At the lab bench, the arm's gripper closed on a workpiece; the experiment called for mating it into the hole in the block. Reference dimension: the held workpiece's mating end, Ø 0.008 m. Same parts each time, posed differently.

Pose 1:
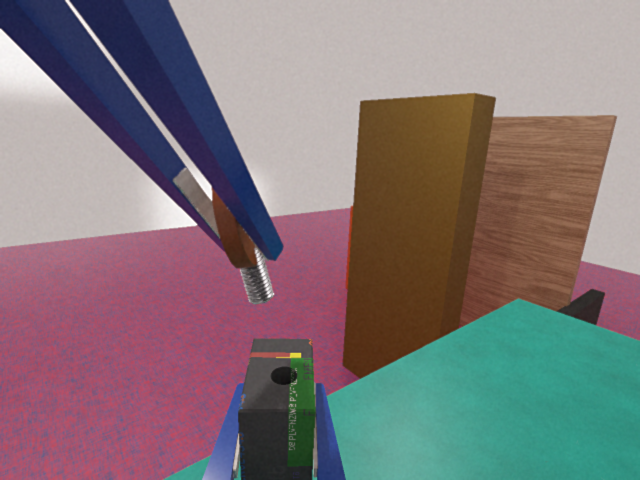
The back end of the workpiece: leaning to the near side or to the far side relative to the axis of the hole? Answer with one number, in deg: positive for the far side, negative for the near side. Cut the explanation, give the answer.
-2
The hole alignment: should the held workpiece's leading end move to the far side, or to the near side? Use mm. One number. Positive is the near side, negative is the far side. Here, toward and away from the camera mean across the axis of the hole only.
7
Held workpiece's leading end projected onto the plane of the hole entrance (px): [262, 362]

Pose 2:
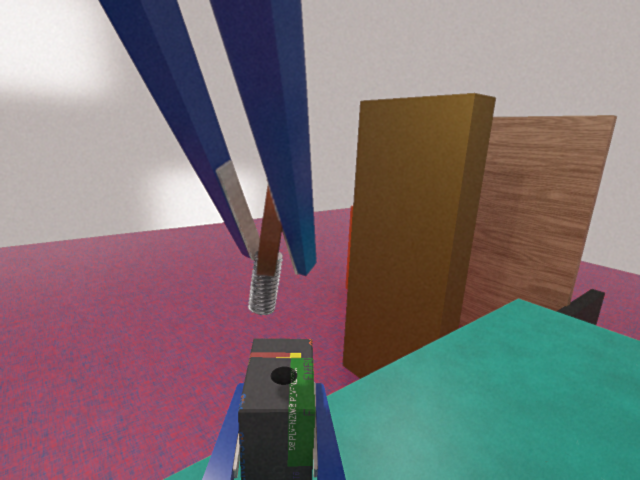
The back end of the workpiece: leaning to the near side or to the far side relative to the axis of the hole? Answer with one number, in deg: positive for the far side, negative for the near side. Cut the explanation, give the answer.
-2
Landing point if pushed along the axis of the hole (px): [262, 375]

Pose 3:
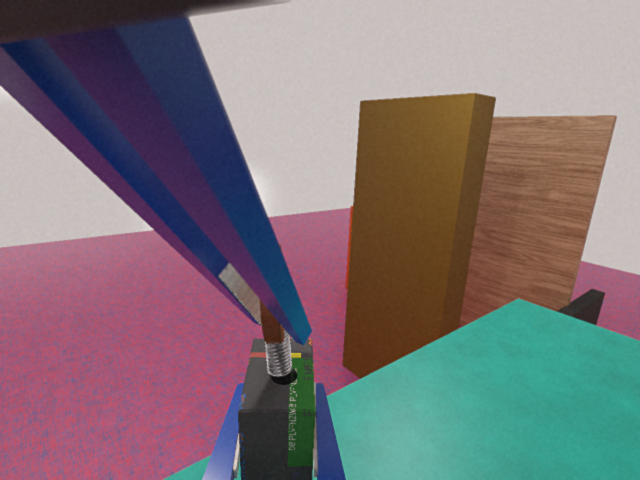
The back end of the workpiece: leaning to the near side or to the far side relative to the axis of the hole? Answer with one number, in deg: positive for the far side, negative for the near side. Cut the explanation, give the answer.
3
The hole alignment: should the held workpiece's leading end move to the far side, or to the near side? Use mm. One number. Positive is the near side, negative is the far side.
2
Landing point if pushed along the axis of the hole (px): [279, 370]

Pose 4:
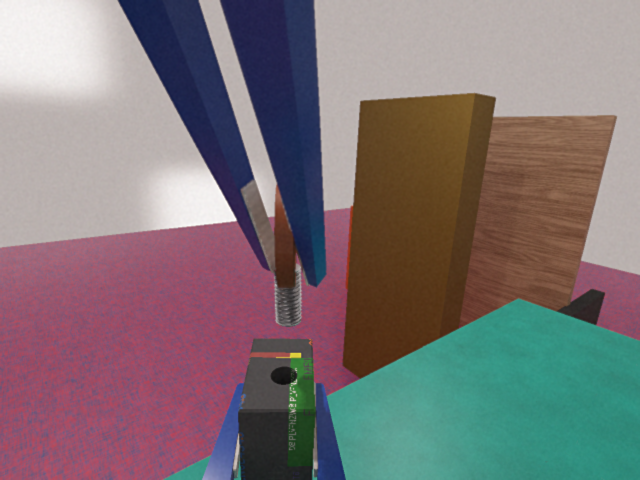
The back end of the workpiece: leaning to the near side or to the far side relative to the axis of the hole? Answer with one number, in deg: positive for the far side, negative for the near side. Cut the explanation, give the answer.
1
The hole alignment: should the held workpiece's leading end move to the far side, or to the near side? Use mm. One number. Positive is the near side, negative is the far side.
2
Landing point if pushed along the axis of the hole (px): [287, 371]

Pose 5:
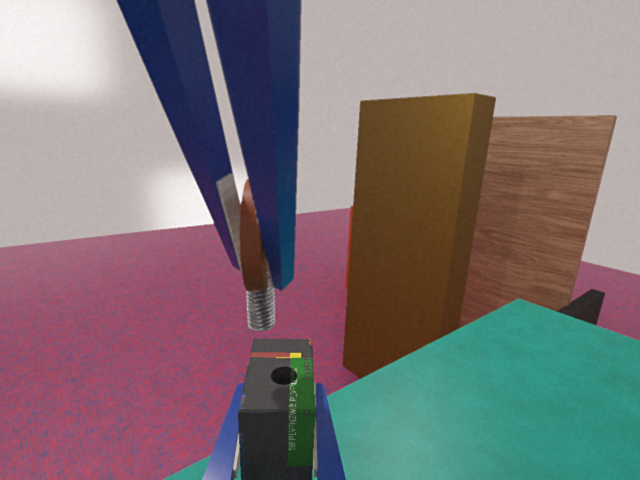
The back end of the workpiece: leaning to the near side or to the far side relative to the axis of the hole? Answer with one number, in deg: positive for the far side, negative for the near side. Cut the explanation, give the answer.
1
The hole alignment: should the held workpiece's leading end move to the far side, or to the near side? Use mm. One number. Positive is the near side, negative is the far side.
-2
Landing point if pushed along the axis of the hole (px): [262, 381]

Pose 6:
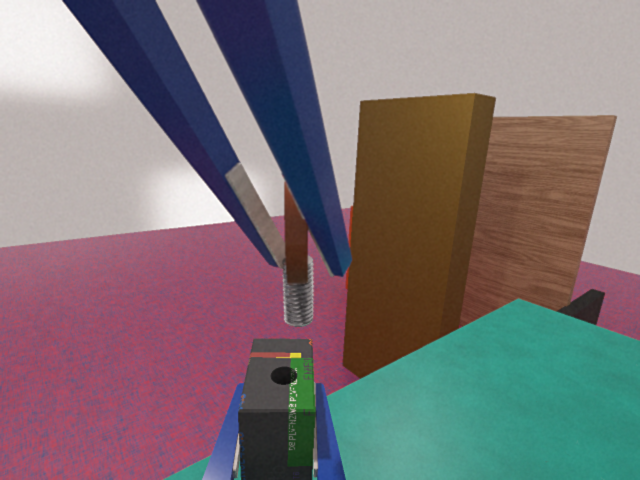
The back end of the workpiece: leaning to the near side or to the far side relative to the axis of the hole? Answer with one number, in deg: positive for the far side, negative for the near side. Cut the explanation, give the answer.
-1
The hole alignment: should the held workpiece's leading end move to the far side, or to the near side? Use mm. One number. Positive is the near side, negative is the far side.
-10
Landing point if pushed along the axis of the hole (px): [296, 397]

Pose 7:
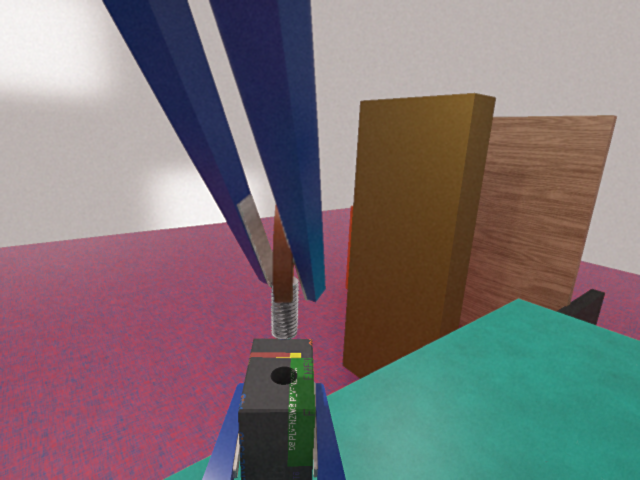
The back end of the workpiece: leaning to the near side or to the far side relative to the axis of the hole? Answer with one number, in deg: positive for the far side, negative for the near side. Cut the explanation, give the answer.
0
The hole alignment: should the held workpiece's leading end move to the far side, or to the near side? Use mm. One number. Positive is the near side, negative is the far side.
0
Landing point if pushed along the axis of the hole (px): [284, 375]
